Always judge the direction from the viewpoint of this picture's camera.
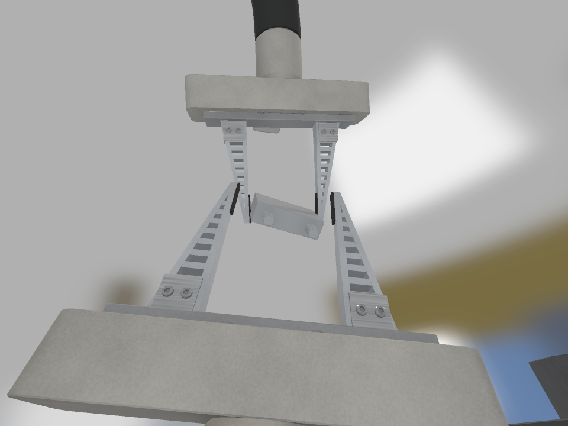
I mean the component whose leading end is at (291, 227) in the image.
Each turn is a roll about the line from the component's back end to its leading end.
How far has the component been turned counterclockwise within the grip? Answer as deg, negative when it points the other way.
-19
